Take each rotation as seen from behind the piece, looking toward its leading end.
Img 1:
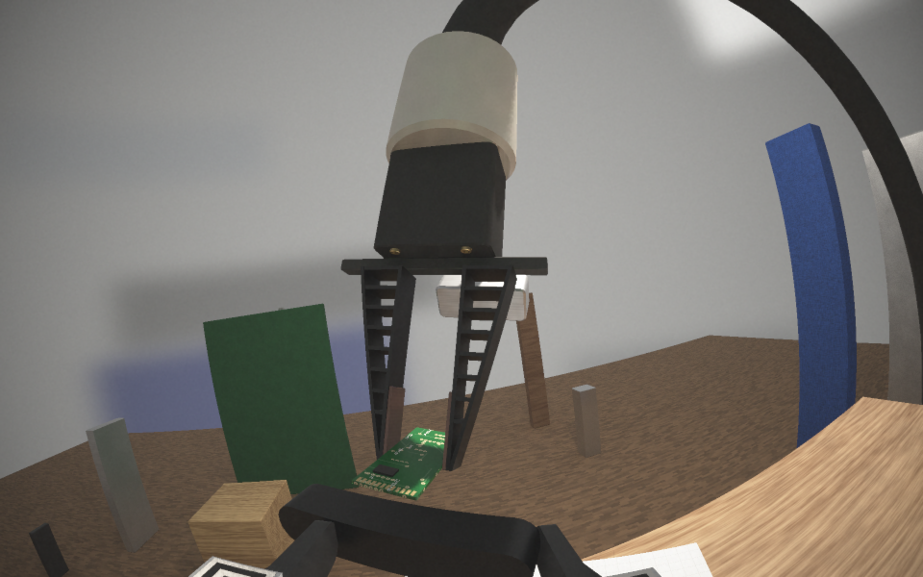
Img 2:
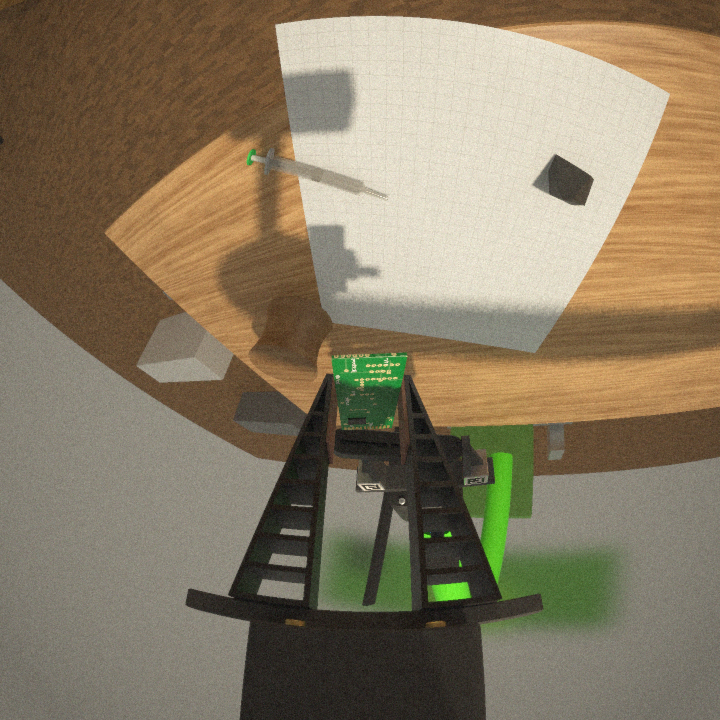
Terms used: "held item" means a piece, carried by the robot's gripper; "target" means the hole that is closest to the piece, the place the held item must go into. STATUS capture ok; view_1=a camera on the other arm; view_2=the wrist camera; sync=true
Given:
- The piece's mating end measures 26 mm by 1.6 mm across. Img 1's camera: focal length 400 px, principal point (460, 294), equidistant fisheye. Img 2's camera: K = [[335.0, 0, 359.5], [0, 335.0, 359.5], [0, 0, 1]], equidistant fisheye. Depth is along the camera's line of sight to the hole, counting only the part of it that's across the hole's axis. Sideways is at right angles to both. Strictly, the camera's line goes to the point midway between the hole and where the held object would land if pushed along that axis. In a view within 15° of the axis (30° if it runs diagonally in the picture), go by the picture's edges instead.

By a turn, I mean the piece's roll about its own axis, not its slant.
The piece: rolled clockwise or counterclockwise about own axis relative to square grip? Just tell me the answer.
Counterclockwise
